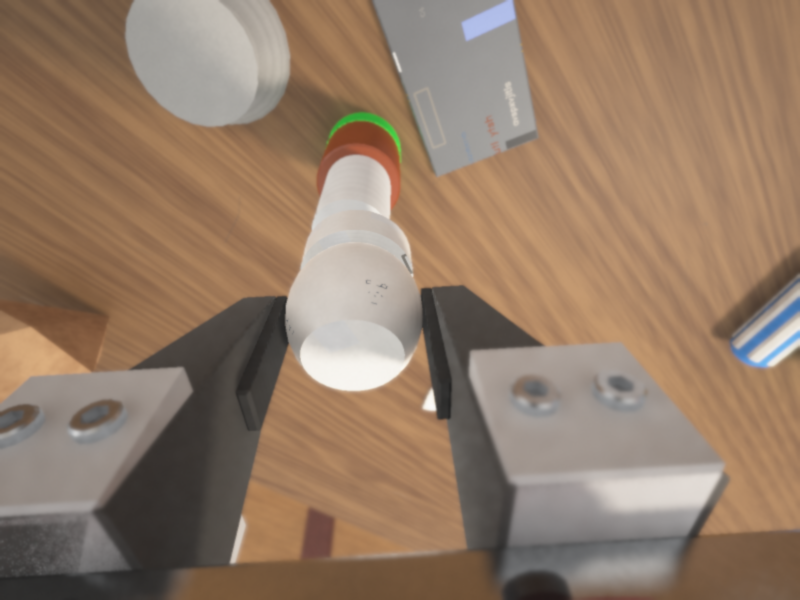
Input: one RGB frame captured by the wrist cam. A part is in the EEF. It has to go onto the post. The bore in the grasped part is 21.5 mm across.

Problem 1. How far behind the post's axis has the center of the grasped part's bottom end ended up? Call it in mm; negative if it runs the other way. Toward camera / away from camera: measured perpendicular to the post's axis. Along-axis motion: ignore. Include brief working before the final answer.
Leading end at (358, 256), post at (350, 234)
Gap along the axis ≈ 10.8 mm
Pushed straight on, it lands at (361, 232)
Its miss has a component of 3.5 px toward the viewer
Scale that way ≈ 3.28 px/mm
Offset = 3.5 / 3.28 = 1.1 mm
So: -1.1
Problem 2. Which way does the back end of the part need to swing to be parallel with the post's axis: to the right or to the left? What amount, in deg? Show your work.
Leading end at (358, 256)
30 mm back along its center line: (353, 347)
If it were straight, that would be at (346, 348)
The difference has a component of 6.4 px to the right
At about 5.44 px/mm, that's 6.4 / 5.44 = 1.2 mm
Its back end leans asin(1.2 / 30) = 2° that way, so its leading end points to the left
So: 2 deg left
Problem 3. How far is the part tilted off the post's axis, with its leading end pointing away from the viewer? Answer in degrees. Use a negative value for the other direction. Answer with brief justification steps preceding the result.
If it were straight, the part would be seen about 35° from end-on
It's seen about 34° from end-on
Its back end leans 35 - 34 = 1° toward the viewer, so its leading end points away from the viewer
So: 1
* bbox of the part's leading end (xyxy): [305, 209, 410, 296]
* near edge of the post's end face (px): (355, 200)
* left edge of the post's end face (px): (311, 228)
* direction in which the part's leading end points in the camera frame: [-0.04, -0.64, 0.77]
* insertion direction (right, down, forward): [0.00, -0.65, 0.76]
